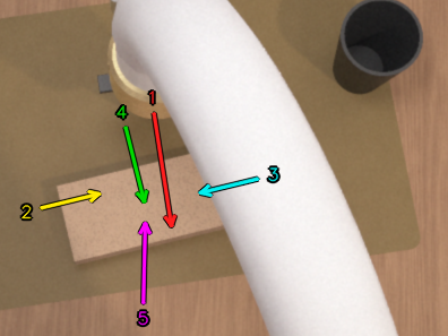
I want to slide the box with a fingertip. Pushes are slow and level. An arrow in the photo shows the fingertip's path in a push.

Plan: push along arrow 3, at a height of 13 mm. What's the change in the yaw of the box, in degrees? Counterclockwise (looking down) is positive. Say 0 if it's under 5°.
0
